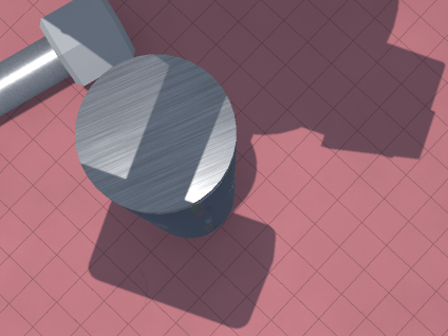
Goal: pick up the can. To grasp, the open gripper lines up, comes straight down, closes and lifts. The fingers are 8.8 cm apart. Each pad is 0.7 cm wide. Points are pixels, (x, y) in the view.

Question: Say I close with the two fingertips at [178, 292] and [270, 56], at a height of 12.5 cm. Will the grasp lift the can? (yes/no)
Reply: no
